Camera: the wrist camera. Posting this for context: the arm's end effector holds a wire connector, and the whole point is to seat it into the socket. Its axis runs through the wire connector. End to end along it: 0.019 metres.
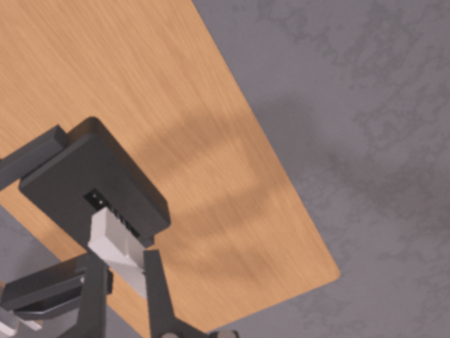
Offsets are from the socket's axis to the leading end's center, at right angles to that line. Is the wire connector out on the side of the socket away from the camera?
No

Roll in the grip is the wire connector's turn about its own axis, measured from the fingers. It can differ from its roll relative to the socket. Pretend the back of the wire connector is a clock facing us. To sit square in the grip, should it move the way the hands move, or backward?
It should move the way the hands move, 32°.

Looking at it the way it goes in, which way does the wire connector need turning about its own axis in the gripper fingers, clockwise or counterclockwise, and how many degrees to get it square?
32° clockwise

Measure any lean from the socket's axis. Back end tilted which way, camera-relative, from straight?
Toward the camera.

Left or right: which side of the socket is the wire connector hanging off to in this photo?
right

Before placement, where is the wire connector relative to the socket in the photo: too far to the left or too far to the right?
It's too far to the right.

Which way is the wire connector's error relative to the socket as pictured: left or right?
Right
